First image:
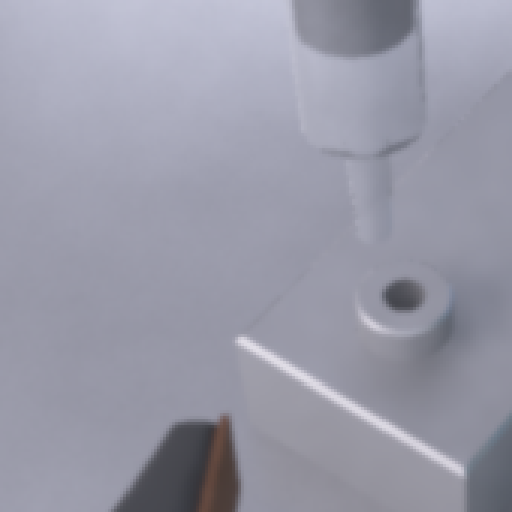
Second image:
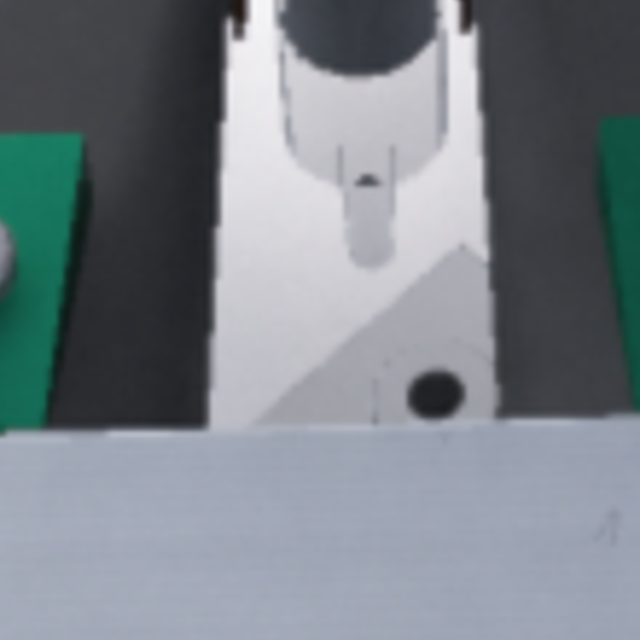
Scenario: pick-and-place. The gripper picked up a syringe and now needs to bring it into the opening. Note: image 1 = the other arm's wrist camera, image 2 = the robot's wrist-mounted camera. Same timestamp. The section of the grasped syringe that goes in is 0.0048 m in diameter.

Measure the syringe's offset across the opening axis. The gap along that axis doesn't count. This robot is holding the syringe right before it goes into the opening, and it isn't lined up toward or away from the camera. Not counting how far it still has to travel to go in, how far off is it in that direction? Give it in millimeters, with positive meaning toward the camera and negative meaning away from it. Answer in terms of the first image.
+4.0 mm
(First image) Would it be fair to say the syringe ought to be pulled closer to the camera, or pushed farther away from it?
pushed
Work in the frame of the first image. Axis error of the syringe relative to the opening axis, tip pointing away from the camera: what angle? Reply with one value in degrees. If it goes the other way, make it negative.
-6
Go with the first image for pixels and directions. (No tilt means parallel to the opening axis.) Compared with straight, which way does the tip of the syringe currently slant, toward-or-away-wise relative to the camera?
Toward the camera
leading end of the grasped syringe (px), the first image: [374, 232]
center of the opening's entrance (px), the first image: [404, 295]
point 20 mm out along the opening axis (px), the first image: [398, 180]
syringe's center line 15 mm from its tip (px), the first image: [364, 124]
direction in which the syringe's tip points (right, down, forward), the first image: [0.01, 0.67, 0.74]
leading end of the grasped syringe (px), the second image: [370, 251]
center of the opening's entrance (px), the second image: [436, 395]
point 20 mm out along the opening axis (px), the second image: [406, 251]
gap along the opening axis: 16.0 mm
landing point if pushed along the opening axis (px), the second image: [396, 363]
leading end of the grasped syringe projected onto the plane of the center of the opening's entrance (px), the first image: [380, 322]
